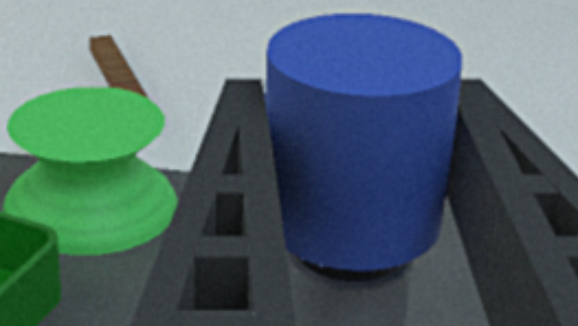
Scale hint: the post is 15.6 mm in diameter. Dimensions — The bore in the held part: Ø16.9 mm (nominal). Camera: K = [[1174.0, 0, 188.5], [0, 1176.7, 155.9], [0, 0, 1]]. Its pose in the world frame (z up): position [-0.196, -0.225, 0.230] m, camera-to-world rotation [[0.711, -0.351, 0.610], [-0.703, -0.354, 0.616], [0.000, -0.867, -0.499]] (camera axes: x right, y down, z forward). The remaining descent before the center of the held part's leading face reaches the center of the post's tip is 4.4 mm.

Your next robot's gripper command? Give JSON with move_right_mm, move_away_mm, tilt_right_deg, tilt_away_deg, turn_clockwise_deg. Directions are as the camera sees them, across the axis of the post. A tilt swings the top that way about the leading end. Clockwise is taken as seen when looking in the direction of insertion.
{"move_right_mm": 0.0, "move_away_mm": -0.3, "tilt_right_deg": 0, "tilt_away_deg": 0, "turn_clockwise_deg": 0}

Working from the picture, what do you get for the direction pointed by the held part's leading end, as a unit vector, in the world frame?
[0.00, 0.00, -1.00]

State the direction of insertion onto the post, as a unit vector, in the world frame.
[0.00, 0.00, -1.00]

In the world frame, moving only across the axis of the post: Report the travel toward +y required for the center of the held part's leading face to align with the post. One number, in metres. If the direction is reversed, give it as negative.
-0.0002

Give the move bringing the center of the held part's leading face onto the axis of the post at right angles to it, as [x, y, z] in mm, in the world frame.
[-0.2, -0.2, 0.0]

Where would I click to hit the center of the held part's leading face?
(350, 219)

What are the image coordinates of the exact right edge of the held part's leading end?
(441, 227)

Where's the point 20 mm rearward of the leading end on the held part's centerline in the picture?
(362, 67)

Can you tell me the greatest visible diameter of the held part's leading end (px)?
181 px

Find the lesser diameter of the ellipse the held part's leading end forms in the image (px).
97 px

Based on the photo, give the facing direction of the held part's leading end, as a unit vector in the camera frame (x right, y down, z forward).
[0.00, 0.87, 0.50]

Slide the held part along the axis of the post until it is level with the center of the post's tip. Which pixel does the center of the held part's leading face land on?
(347, 249)

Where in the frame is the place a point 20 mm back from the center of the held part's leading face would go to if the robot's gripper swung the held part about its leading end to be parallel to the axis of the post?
(362, 67)
